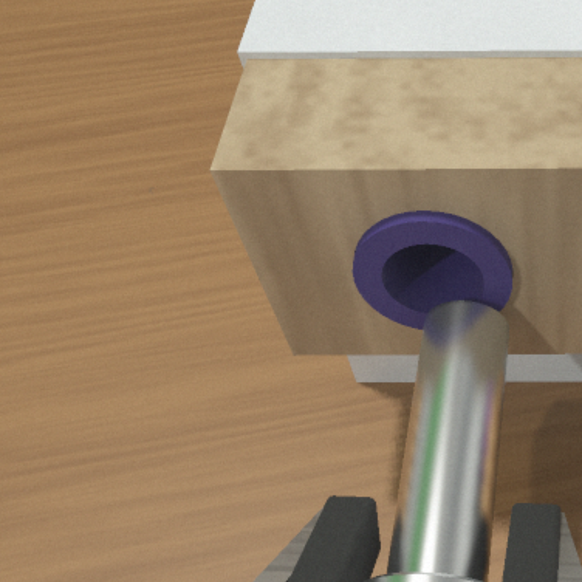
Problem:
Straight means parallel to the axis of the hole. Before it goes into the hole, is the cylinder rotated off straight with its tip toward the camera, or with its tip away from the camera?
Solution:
It's rotated with its tip toward the camera.
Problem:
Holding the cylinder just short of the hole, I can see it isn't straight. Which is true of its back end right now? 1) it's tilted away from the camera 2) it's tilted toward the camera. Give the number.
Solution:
1
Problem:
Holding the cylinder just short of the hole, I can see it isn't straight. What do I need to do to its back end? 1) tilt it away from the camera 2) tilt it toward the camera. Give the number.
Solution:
2
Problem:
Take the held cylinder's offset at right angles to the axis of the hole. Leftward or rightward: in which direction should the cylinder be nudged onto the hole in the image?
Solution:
Leftward
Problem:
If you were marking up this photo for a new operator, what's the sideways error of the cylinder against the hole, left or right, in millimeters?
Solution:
Right, 5.3 mm
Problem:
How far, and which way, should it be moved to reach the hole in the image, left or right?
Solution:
5.3 mm left
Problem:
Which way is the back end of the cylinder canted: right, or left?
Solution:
It's canted left.
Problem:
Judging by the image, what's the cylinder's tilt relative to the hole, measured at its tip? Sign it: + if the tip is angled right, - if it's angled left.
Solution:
2°
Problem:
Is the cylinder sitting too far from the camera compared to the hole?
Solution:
Yes
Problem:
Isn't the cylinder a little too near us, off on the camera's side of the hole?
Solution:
No
